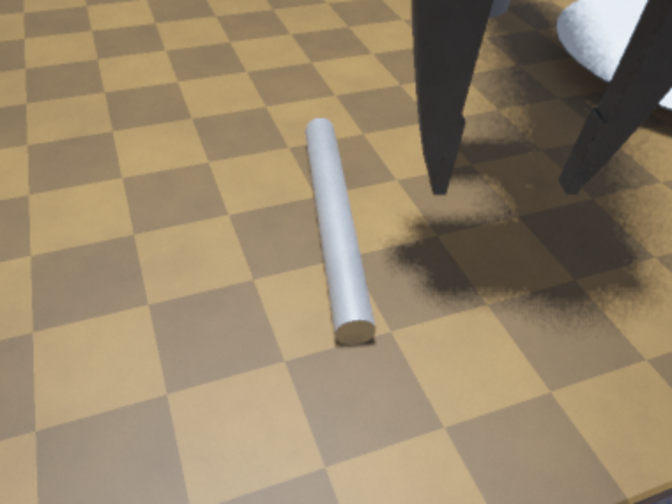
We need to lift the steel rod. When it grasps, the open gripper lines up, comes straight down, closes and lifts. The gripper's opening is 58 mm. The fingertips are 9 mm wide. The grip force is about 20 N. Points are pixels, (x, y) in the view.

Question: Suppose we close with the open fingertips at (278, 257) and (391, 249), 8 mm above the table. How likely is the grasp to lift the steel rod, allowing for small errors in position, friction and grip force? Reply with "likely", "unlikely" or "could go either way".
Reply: likely
